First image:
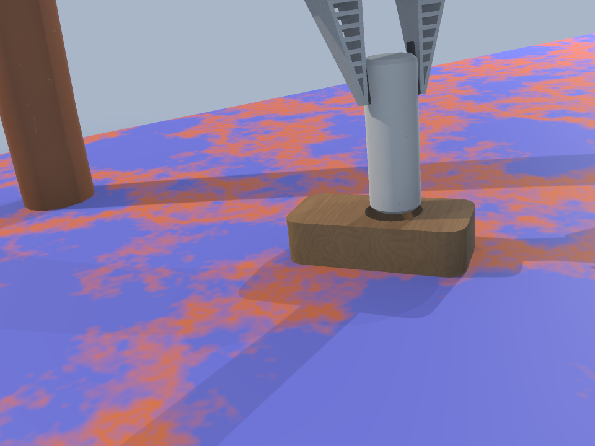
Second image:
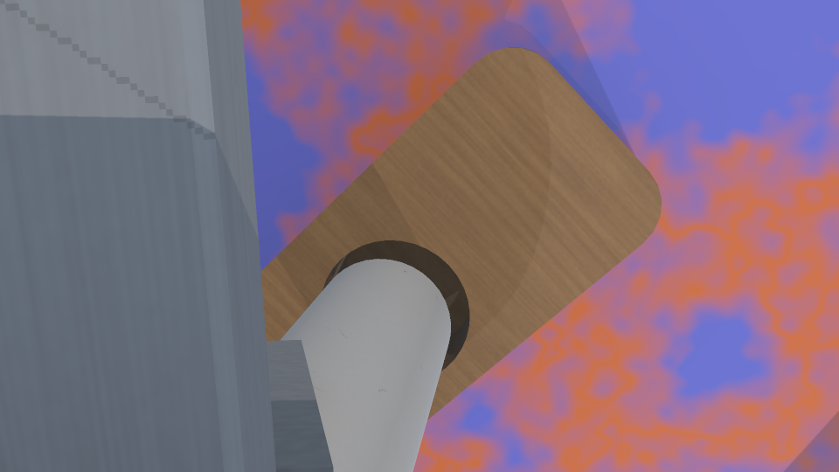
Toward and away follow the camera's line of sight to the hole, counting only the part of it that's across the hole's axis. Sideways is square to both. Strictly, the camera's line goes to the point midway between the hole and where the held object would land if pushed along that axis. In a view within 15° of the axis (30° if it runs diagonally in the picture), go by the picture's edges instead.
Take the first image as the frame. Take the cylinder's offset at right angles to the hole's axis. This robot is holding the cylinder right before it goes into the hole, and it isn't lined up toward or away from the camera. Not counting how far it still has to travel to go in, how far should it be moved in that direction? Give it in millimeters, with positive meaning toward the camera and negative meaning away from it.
-0.8 mm
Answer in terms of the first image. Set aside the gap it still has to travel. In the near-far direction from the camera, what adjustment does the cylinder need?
Move it farther from the camera.
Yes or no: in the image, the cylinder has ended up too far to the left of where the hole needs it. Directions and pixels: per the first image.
No
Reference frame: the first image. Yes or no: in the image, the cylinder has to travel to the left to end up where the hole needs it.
Yes
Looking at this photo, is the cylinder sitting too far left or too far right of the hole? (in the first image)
It's sitting too far right.
